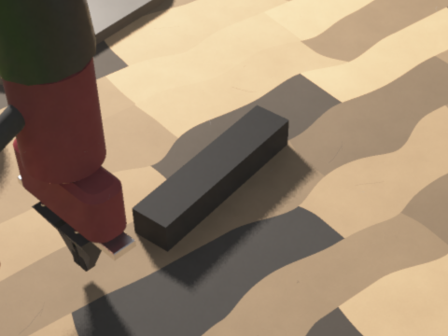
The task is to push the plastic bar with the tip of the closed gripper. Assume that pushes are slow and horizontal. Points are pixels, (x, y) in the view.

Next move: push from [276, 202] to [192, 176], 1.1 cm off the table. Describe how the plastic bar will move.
It slides, and turns clockwise by about 15° (seen from above).
